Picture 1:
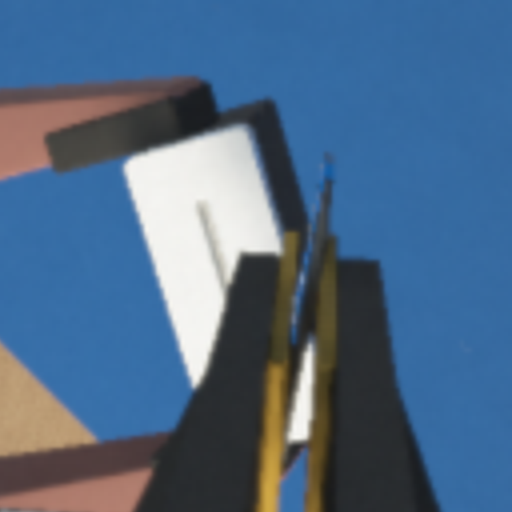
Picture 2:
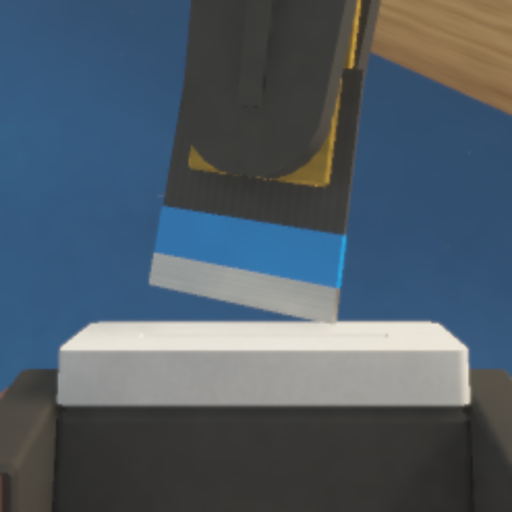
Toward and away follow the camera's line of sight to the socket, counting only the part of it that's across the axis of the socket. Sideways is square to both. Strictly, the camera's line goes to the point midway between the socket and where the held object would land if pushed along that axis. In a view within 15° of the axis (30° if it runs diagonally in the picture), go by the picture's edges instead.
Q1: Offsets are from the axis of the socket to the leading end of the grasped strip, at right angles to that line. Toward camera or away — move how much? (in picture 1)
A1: 10.2 mm away from the camera.

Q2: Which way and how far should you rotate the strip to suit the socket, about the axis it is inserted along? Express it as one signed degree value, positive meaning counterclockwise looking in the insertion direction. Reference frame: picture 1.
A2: +26.6°

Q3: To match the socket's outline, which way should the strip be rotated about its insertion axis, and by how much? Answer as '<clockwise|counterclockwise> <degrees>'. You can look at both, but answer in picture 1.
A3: counterclockwise 26.6

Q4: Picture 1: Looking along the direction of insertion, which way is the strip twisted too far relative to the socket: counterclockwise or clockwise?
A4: clockwise

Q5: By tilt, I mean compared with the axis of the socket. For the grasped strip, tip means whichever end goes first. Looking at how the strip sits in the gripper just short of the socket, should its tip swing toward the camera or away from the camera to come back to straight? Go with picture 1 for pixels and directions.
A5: Its tip should swing 5.4° away from the camera.

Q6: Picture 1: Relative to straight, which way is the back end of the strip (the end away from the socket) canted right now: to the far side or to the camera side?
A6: Far side

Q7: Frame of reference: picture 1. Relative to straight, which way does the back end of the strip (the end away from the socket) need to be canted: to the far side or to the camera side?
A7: Camera side

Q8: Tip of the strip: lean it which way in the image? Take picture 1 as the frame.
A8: Right

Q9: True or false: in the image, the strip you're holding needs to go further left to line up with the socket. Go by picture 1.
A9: True

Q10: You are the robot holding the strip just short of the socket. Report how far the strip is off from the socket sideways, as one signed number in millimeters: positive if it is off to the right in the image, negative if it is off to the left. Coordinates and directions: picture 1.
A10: +6.6 mm

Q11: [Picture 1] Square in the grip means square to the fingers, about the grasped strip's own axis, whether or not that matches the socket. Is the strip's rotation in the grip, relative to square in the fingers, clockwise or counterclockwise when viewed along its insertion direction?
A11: Clockwise

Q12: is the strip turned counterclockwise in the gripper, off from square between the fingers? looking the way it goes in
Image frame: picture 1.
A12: no

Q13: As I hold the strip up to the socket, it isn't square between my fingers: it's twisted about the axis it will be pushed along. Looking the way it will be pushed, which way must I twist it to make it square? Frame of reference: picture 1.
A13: Counterclockwise
